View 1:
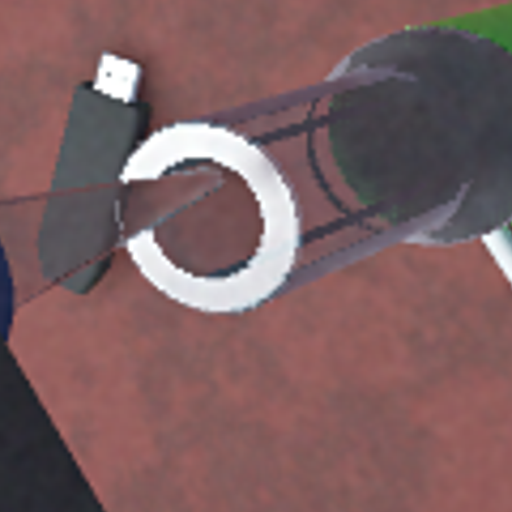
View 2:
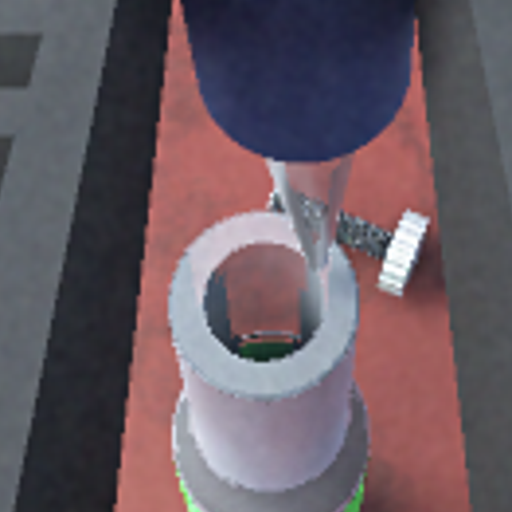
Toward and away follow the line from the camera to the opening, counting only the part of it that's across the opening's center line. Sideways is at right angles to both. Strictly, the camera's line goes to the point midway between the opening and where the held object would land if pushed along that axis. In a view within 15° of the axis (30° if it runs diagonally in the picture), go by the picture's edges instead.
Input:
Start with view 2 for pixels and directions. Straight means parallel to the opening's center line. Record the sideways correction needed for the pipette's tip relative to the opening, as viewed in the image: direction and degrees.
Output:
Left, 2°
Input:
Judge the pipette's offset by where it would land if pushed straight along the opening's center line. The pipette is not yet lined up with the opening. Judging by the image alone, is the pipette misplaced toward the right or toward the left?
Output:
Toward the right
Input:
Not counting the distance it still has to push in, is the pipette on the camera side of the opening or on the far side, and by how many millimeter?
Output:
On the far side, 2 mm.
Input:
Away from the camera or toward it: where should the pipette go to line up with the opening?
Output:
Toward it
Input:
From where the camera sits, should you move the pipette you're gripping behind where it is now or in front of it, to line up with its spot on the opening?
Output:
In front
